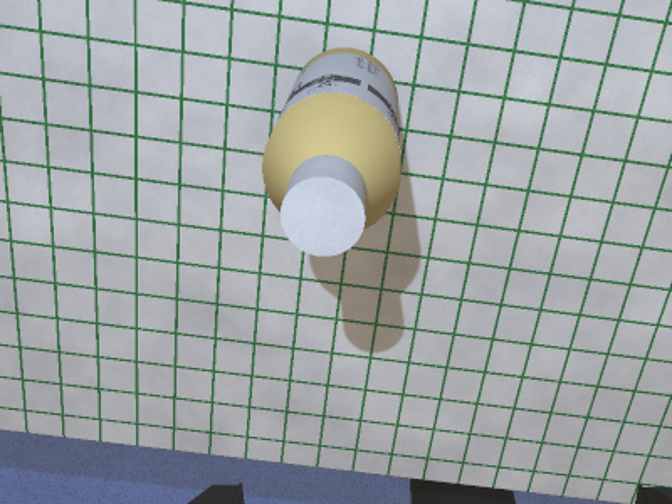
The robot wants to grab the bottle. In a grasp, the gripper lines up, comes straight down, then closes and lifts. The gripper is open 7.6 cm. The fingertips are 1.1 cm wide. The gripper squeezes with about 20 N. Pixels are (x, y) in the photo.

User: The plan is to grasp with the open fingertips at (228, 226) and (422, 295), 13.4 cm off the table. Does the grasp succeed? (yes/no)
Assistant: no
